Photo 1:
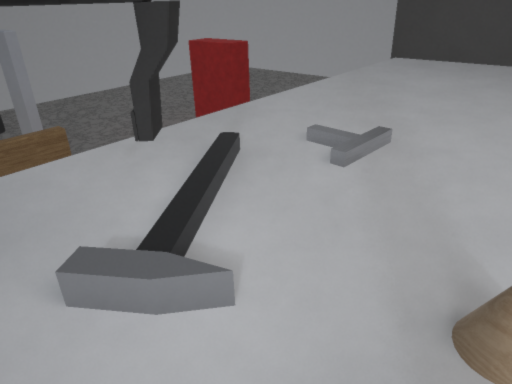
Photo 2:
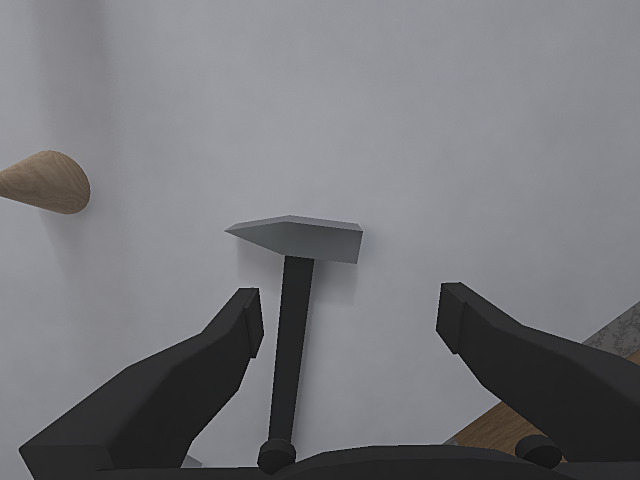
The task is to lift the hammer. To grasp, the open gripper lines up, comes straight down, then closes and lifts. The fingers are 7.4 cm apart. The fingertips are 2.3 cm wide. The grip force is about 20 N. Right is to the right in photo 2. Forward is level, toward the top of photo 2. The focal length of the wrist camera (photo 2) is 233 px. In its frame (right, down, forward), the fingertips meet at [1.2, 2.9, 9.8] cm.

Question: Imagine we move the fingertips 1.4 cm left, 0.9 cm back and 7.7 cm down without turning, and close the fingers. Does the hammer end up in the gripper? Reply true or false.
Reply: false

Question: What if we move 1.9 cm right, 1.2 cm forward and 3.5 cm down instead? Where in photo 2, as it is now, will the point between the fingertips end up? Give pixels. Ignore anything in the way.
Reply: [377, 254]

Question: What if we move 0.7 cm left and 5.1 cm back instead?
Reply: [330, 402]

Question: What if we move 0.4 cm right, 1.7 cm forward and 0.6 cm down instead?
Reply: [357, 266]

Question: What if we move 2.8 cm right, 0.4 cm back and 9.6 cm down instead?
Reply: [369, 247]

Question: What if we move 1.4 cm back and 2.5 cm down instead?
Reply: [343, 306]

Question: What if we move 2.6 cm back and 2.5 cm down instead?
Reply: [342, 324]

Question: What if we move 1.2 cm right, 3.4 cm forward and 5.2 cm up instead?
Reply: [462, 302]

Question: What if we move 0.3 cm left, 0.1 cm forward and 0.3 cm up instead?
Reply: [342, 312]
